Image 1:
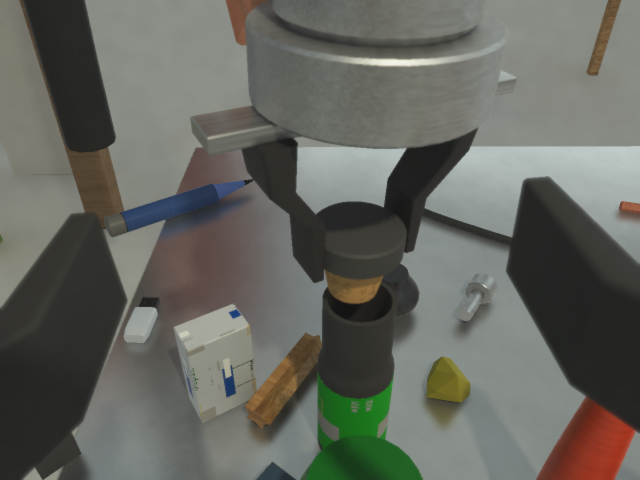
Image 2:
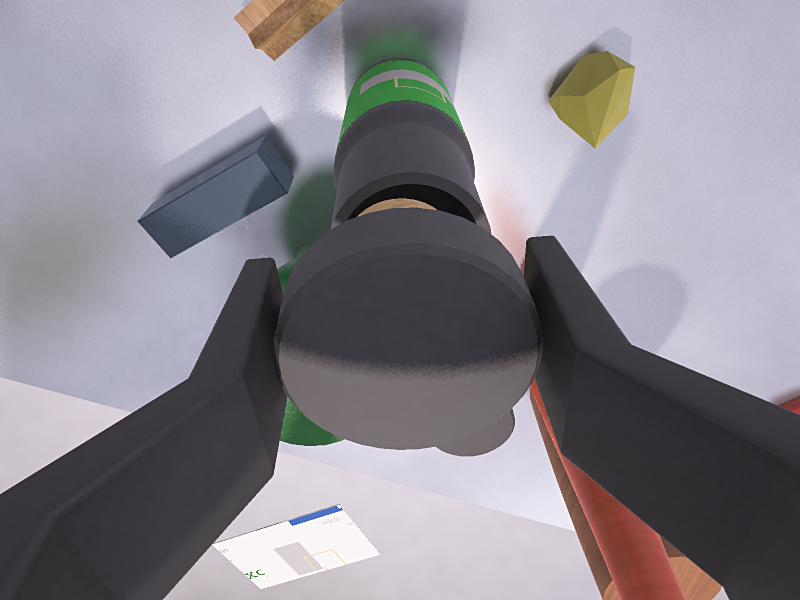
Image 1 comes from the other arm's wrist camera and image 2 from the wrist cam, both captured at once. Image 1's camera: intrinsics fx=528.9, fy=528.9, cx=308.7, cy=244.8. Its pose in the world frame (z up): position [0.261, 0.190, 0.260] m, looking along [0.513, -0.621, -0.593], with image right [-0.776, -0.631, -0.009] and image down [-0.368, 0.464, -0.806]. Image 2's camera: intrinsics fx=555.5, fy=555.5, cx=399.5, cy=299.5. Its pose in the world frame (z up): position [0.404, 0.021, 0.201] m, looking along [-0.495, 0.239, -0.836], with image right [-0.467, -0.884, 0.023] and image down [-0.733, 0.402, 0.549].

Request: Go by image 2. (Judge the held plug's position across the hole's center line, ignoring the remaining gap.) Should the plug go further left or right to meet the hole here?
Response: right

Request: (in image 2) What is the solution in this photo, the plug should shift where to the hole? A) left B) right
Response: B

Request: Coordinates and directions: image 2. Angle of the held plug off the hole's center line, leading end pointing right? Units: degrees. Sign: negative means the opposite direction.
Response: -1

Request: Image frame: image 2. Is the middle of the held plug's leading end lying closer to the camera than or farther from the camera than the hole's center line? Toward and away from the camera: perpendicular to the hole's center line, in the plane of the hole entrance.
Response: Closer

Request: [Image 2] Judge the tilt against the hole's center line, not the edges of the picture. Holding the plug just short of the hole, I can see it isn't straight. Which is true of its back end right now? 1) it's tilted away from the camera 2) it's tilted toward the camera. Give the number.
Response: 1

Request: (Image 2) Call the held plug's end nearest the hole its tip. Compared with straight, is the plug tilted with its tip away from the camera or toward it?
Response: It's tilted with its tip toward the camera.
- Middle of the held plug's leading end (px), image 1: (352, 286)
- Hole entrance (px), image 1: (359, 299)
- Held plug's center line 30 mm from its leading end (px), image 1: (357, 231)
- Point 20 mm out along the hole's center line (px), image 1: (362, 263)
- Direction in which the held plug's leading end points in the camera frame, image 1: [-0.02, 0.79, 0.61]
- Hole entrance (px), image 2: (410, 250)
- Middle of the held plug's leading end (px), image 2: (400, 250)
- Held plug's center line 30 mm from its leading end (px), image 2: (408, 354)
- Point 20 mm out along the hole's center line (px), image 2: (415, 306)
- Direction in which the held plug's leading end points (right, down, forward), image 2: [-0.04, -0.58, 0.82]
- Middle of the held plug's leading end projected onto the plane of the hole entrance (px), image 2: (399, 236)
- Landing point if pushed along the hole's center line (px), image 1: (352, 296)

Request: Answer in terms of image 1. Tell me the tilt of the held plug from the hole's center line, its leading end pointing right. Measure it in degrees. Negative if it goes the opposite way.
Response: -2

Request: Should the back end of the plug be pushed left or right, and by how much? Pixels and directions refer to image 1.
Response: Left, 2°
